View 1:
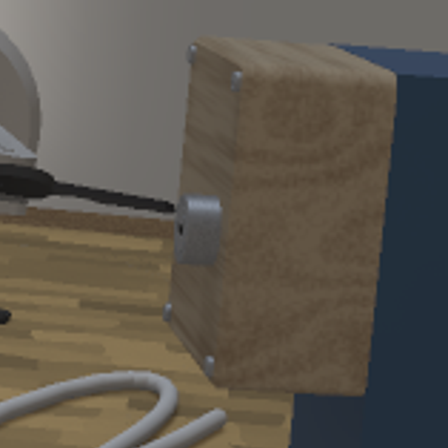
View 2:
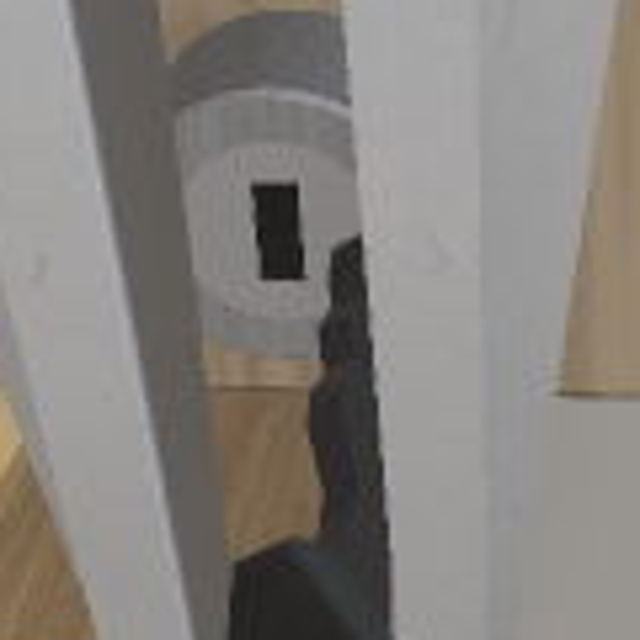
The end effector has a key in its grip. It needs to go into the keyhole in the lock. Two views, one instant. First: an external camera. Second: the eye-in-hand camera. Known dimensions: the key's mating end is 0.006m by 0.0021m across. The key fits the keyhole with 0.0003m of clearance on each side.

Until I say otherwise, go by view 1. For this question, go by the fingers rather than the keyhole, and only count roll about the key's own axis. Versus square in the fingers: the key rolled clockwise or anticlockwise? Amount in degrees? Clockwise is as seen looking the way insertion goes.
Anticlockwise, 25.5 deg

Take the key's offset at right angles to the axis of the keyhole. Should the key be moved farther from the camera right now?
Yes

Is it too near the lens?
Yes

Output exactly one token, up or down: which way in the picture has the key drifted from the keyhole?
up

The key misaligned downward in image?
No

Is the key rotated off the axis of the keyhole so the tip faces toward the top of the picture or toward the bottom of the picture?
Down

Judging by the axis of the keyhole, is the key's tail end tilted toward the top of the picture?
Yes

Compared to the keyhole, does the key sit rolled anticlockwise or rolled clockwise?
Anticlockwise

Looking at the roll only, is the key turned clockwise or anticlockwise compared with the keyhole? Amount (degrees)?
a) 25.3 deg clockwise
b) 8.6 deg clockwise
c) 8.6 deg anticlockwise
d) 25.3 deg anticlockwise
d
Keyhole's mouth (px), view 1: [180, 228]
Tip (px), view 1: [174, 209]
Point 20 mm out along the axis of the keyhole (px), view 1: [104, 223]
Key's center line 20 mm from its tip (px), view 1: [99, 196]
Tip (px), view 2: [356, 251]
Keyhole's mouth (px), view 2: [278, 232]
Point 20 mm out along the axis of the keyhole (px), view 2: [224, 442]
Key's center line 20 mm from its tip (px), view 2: [349, 464]
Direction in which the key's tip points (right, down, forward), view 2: [0.05, -0.73, 0.69]
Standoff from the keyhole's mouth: 2.1 mm
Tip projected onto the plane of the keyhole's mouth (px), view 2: [361, 231]
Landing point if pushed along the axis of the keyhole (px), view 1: [181, 210]
